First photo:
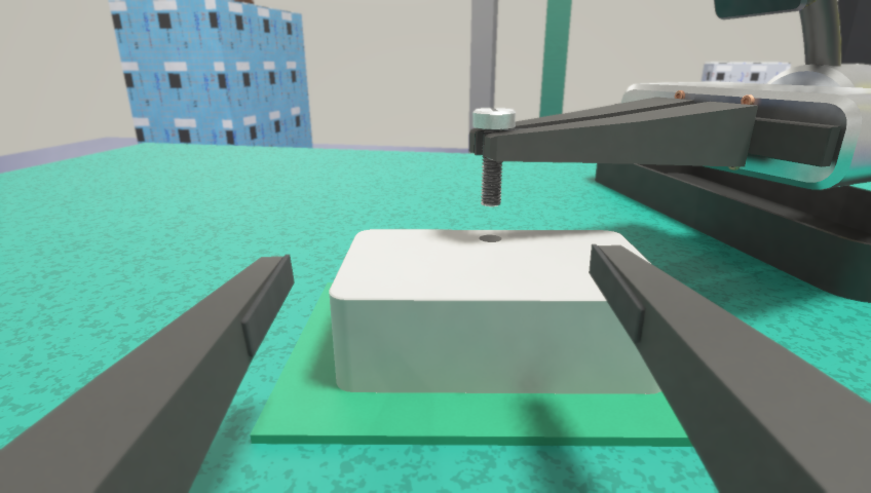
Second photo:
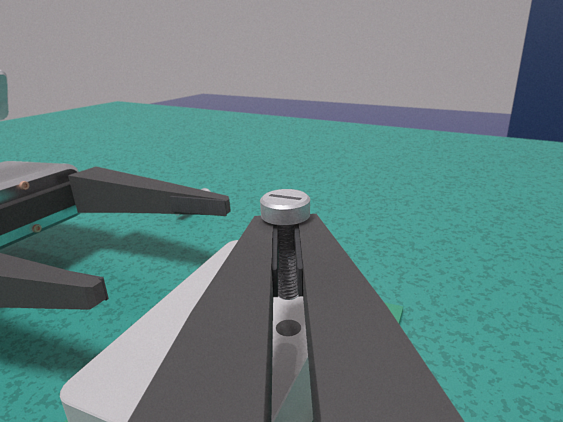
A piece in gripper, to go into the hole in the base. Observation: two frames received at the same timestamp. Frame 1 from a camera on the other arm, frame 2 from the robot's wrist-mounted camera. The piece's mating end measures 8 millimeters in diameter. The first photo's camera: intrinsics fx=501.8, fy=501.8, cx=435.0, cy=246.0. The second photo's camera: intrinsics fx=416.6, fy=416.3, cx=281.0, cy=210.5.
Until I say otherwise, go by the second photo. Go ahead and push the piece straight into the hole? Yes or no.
Yes. It's lined up and straight, so slide it straight in.
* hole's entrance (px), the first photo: (490, 238)
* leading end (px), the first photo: (490, 204)
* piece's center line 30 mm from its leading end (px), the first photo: (493, 124)
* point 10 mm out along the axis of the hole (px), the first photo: (491, 214)
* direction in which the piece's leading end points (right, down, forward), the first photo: [0.00, 0.94, 0.35]
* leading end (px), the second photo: (288, 293)
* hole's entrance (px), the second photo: (288, 327)
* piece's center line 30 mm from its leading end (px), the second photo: (285, 212)
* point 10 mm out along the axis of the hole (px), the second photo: (287, 303)
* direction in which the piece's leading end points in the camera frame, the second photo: [0.03, 0.92, 0.39]
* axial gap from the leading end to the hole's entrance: 14 mm
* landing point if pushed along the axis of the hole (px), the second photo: (289, 327)
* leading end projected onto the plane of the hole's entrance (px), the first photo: (489, 238)
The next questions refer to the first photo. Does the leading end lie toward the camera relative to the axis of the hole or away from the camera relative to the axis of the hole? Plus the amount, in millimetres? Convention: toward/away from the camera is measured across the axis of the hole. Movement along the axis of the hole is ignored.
0 mm
